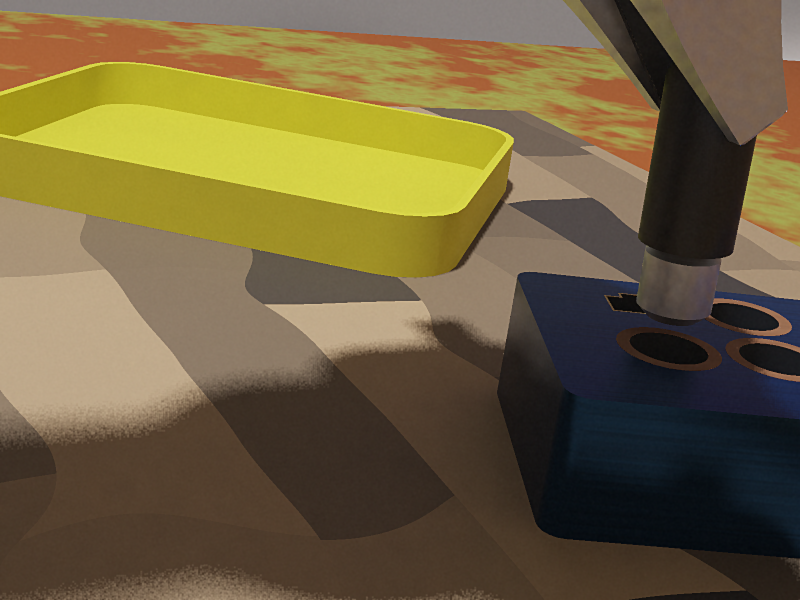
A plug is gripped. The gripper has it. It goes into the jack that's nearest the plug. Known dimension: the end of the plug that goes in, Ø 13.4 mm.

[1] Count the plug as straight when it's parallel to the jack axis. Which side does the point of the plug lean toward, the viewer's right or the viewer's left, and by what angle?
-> The viewer's right, 2°

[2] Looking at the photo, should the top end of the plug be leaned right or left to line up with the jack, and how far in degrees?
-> Right, 2°

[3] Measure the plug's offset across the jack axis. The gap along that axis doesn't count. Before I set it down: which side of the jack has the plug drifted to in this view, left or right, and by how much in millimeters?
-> Left, 0.8 millimeters

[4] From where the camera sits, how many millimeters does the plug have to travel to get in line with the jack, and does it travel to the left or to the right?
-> 0.8 mm, to the right

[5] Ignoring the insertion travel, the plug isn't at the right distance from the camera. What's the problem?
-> It's too far from the camera.

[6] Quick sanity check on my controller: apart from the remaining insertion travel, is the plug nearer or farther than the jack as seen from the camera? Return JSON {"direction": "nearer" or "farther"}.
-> {"direction": "farther"}
